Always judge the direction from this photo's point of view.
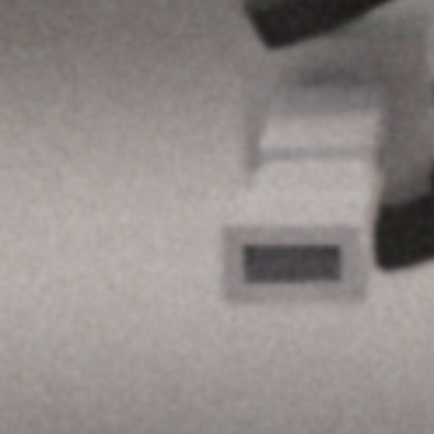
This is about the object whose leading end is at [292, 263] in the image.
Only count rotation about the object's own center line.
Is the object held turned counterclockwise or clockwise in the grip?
Clockwise
